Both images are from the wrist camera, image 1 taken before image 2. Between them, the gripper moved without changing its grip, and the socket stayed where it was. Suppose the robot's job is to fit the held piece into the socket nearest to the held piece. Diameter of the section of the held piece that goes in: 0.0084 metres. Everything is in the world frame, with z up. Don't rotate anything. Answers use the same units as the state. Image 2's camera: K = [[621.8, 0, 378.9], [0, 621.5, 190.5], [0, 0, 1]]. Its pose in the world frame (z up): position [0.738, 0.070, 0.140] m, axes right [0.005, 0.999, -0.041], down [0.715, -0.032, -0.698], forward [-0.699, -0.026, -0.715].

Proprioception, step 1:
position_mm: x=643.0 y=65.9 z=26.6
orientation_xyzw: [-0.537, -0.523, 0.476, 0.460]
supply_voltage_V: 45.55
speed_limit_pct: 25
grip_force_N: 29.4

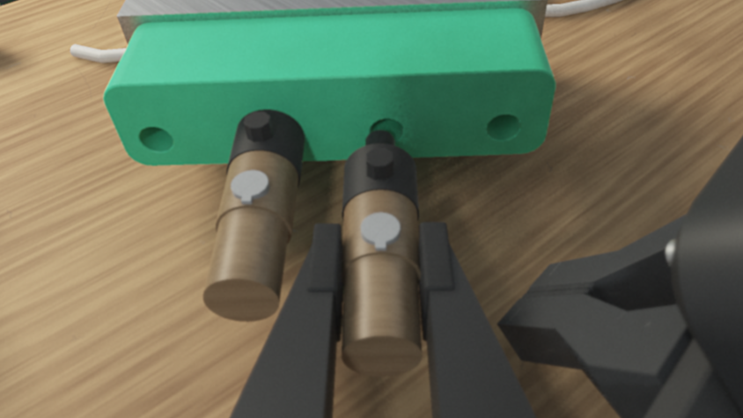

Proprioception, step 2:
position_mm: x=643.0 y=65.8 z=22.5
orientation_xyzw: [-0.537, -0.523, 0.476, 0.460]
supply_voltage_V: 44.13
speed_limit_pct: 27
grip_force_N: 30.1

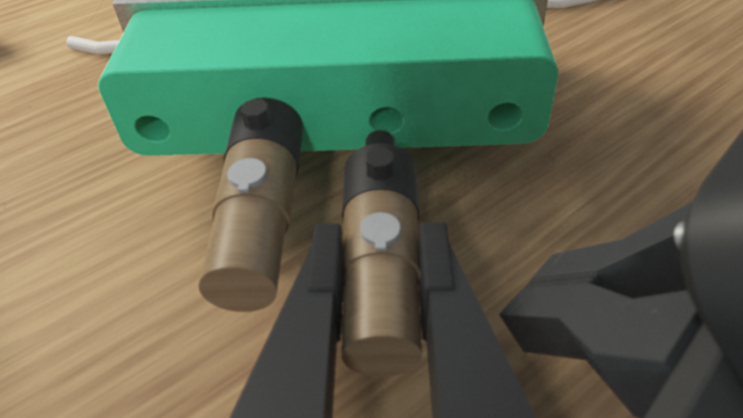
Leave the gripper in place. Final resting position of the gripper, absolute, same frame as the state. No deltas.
x=643.0 y=65.8 z=22.5
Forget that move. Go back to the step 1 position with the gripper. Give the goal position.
x=643.0 y=65.9 z=26.6
